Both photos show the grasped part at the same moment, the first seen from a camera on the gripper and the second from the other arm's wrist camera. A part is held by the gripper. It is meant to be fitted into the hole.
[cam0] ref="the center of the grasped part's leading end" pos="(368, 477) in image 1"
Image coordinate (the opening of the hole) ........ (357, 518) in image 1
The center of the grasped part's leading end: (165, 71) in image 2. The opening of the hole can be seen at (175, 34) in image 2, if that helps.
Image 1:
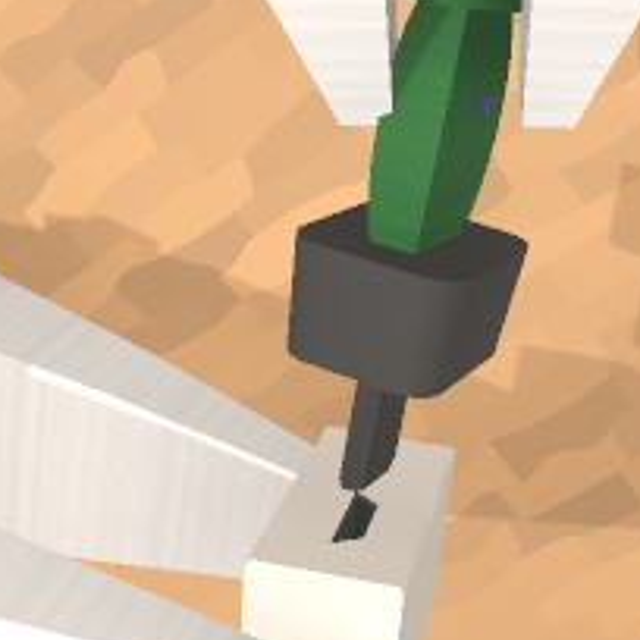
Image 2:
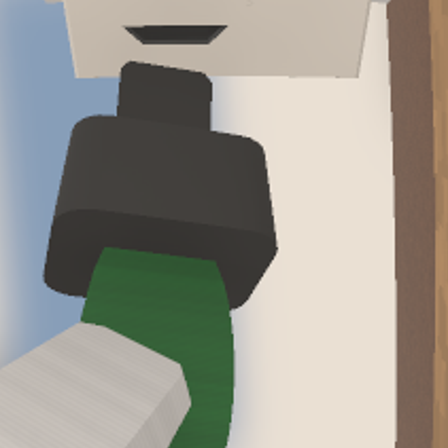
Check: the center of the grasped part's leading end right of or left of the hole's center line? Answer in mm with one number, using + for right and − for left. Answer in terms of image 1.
0.8
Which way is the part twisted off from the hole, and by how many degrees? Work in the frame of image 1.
Clockwise, 14.5°
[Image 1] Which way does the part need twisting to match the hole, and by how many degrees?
Counterclockwise, 14.5°
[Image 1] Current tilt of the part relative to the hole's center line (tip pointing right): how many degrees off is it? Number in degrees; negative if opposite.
-3.9
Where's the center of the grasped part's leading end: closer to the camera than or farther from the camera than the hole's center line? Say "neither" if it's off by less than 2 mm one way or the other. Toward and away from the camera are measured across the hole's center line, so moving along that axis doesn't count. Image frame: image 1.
neither
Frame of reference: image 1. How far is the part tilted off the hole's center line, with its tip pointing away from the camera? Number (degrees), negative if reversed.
0.9
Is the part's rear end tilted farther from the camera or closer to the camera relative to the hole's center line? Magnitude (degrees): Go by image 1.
Closer, 0.9°
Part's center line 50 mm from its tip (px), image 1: (450, 80)
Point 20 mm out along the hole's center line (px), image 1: (374, 372)
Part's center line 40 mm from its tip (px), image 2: (153, 329)
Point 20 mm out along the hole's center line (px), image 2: (171, 136)
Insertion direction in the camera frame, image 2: [0.00, -0.89, 0.46]
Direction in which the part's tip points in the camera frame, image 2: [0.00, -0.92, 0.40]
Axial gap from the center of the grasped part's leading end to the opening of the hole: 6.6 mm
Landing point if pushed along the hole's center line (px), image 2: (167, 40)
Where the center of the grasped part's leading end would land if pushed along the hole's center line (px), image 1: (363, 524)
